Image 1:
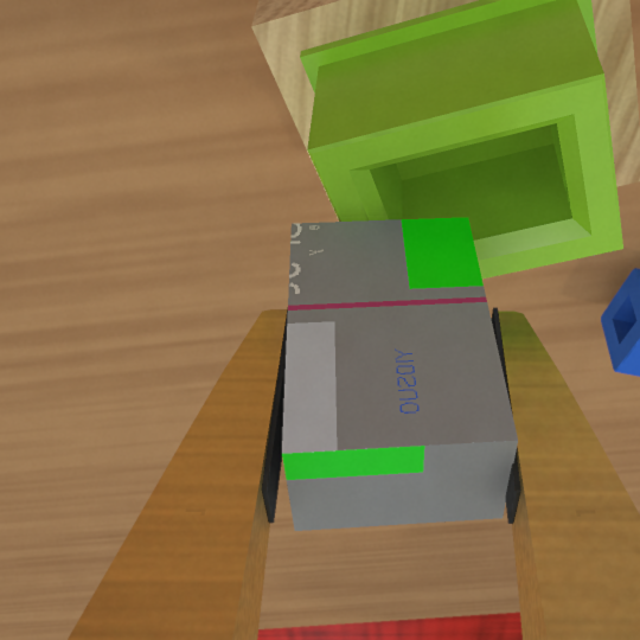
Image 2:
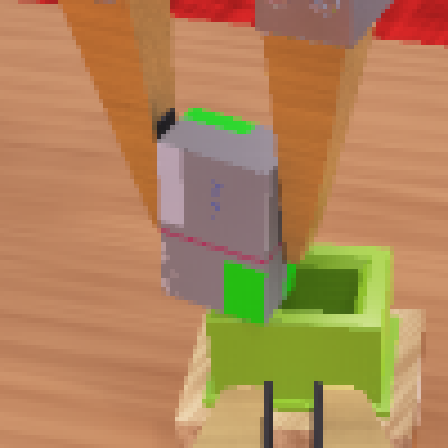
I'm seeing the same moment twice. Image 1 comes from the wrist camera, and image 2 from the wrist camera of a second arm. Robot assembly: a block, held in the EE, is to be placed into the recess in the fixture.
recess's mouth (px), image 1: (475, 204)
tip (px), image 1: (380, 262)
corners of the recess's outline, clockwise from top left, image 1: (369, 179), (559, 132), (575, 228), (403, 266)
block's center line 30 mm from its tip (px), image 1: (396, 444)
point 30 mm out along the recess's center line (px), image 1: (496, 388)
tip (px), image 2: (228, 289)
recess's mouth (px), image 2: (301, 281)
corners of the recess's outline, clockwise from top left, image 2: (250, 256), (361, 262), (354, 307), (239, 301)
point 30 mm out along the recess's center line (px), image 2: (296, 157)
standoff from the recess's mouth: 1 mm
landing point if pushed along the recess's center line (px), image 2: (229, 293)
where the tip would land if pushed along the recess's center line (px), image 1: (381, 257)
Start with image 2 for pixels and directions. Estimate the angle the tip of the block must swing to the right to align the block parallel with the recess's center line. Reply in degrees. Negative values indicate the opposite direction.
4.1
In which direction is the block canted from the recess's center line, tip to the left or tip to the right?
left
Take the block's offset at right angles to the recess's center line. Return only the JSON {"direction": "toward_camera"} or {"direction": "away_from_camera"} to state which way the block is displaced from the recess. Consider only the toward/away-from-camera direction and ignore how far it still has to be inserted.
{"direction": "toward_camera"}
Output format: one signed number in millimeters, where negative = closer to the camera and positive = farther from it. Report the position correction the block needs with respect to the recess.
2
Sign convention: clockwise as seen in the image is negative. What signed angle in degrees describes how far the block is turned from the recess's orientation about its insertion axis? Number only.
-17.0
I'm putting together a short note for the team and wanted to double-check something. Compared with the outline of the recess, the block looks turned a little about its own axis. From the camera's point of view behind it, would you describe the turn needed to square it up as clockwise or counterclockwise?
Counterclockwise
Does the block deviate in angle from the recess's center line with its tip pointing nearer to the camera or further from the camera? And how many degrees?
further, 0.6 degrees
